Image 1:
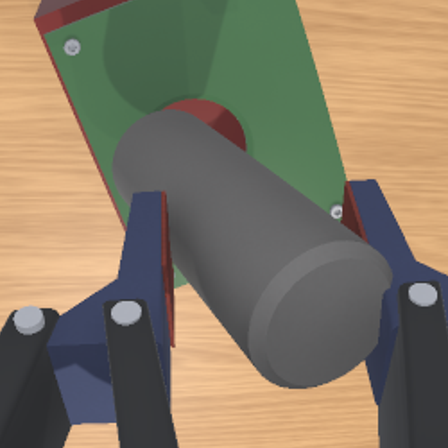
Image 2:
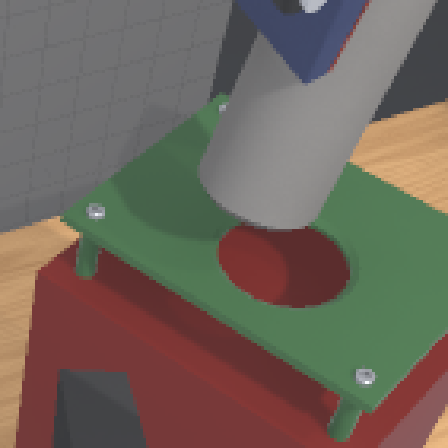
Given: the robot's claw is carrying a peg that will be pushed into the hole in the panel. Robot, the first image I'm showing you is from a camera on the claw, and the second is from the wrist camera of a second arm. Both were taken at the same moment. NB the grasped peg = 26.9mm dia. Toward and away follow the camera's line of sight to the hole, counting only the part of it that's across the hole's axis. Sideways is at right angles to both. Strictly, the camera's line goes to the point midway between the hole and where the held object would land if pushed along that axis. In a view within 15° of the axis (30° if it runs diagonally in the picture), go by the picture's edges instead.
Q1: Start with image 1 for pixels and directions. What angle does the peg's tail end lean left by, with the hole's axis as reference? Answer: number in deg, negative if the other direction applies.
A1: -12

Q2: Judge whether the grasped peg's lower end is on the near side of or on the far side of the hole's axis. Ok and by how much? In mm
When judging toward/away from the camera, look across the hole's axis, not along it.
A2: near side, 7.8 mm

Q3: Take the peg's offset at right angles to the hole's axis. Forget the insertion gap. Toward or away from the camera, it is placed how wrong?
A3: Too much toward the camera
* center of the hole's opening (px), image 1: (194, 153)
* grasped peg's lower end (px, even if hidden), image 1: (162, 160)
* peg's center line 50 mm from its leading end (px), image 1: (250, 245)
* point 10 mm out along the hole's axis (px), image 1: (199, 165)
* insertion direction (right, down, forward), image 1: [-0.11, -0.47, 0.88]
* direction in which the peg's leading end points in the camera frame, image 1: [-0.33, -0.44, 0.83]
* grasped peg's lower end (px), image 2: (254, 196)
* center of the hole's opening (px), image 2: (285, 256)
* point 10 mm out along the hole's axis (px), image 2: (297, 222)
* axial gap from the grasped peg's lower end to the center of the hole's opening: 17.4 mm
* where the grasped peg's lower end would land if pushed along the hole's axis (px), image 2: (236, 257)
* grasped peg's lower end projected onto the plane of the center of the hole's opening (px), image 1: (155, 138)
